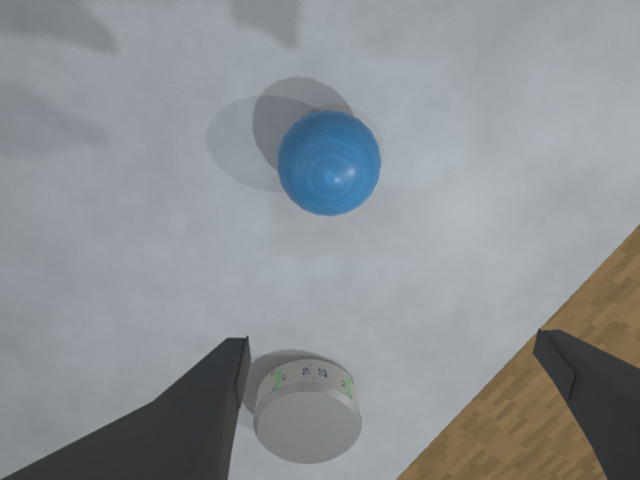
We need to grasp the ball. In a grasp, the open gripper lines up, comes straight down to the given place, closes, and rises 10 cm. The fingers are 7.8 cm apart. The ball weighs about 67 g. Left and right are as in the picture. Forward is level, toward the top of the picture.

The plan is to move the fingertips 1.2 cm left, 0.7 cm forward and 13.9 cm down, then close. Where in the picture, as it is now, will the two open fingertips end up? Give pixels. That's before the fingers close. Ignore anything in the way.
[264, 182] and [400, 178]

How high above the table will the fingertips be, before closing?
3.5 cm

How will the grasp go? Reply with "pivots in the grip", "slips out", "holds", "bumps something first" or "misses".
holds
